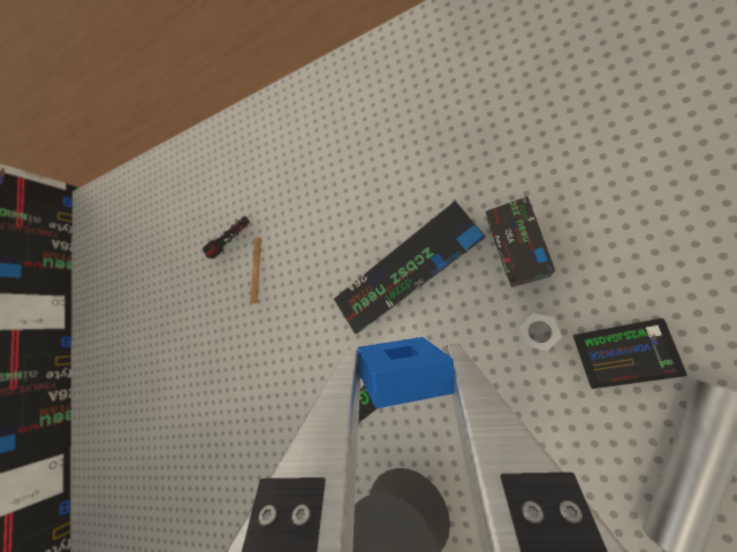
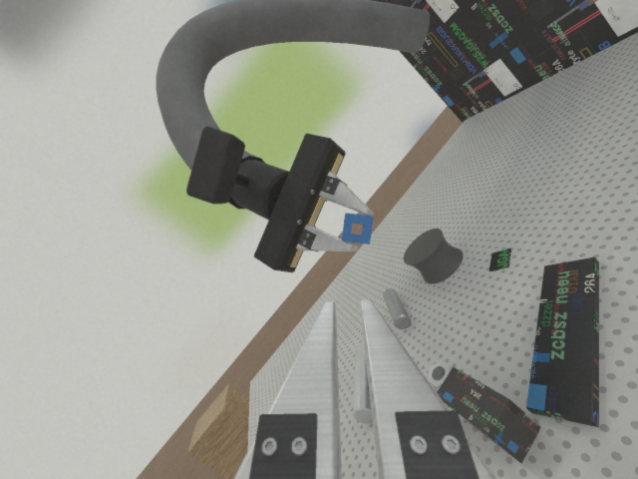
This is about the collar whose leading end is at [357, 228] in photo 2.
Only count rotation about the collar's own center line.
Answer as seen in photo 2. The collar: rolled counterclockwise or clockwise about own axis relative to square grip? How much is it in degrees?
16.5° counterclockwise
